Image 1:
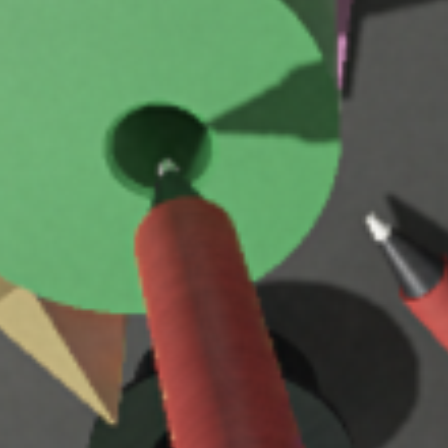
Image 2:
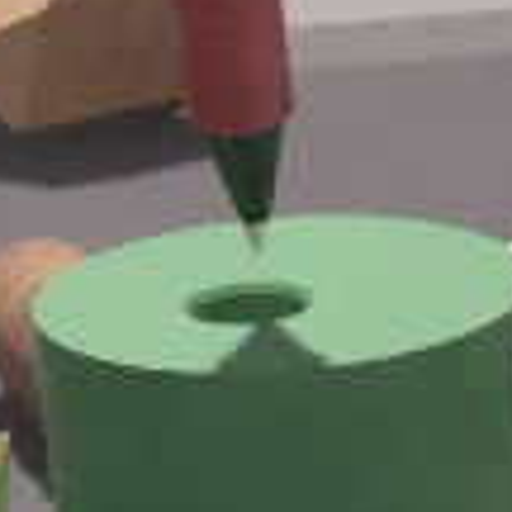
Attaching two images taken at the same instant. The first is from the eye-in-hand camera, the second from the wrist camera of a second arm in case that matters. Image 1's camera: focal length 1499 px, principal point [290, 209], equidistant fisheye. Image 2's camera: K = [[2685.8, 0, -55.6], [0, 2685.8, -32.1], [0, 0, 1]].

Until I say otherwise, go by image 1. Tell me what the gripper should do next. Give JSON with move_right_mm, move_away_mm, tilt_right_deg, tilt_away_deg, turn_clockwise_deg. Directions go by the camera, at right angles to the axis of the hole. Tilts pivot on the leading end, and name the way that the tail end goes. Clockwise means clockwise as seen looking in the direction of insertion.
{"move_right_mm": -0.7, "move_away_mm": 2.0, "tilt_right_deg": -11, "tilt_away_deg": 3, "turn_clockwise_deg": 0}
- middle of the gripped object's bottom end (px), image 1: [166, 163]
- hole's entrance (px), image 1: [161, 151]
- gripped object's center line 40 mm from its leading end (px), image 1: [226, 404]
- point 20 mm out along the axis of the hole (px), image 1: [144, 257]
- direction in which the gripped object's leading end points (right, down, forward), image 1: [-0.19, -0.52, 0.83]
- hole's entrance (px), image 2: [248, 302]
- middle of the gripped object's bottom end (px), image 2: [259, 251]
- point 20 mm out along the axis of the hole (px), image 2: [229, 101]
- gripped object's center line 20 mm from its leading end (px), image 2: [234, 61]
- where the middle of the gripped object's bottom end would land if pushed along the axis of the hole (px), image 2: [264, 306]
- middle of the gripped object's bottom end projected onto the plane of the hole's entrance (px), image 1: [170, 137]
